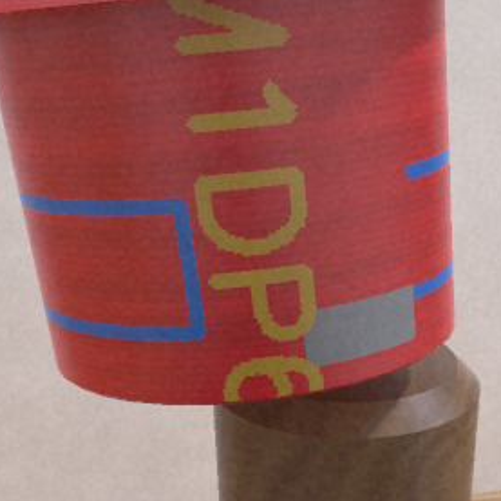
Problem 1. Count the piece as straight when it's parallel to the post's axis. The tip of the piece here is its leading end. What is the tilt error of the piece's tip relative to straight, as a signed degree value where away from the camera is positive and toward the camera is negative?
-4°
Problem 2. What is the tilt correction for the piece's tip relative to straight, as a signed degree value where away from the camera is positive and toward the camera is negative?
+4°
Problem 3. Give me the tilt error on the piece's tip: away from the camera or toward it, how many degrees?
Toward the camera, 4°
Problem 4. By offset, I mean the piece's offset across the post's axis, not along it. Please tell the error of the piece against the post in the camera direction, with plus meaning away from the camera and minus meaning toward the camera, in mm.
-1.9 mm
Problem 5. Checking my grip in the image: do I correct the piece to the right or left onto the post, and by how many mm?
Right, 7.1 mm
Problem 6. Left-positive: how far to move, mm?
-7.1 mm
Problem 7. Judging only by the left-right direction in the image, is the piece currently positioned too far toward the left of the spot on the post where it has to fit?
Yes
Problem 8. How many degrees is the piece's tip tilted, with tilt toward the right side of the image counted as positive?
5°
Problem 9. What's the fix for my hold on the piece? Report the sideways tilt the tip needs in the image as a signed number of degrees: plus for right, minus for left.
-5°
